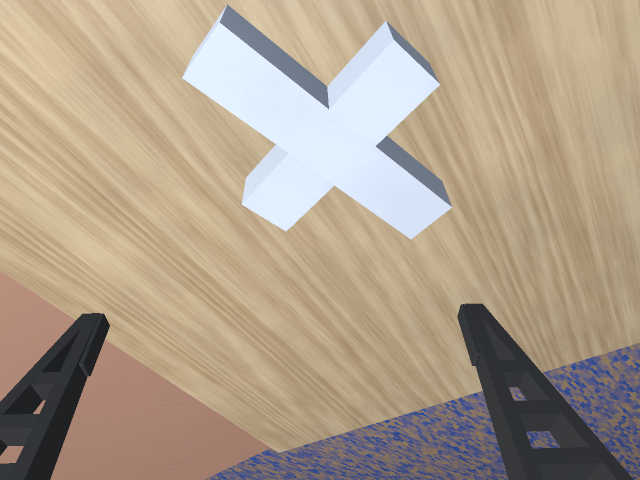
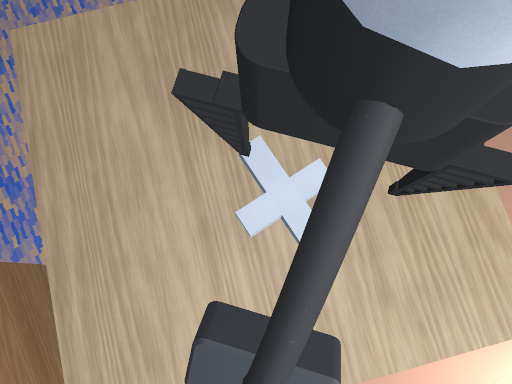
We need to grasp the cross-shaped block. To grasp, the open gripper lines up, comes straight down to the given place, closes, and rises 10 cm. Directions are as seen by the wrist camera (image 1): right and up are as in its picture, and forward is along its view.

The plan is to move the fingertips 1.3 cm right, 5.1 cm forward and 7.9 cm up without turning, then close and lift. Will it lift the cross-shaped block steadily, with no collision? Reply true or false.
true
